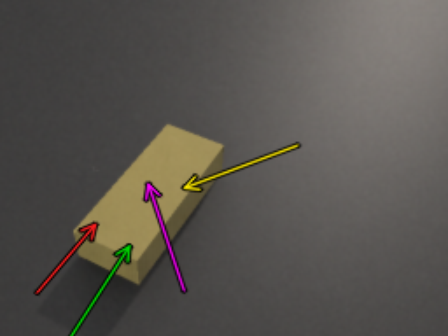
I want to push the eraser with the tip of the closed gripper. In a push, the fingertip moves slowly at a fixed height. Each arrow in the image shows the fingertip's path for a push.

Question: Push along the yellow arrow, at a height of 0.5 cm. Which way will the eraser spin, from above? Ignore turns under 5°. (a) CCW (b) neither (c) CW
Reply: a
